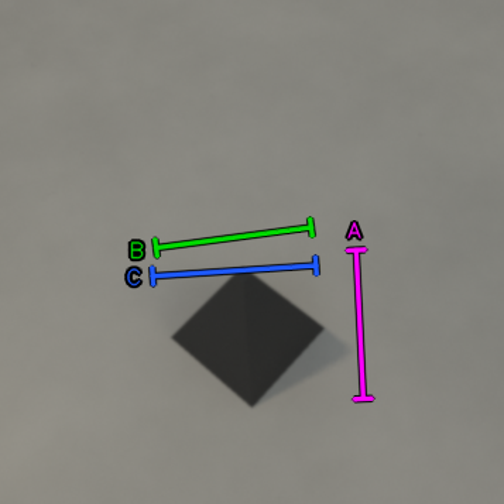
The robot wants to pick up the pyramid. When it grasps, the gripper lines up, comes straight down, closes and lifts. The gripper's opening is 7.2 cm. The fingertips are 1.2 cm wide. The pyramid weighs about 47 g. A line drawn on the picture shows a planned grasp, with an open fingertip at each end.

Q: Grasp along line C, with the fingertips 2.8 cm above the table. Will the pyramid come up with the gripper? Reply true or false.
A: false
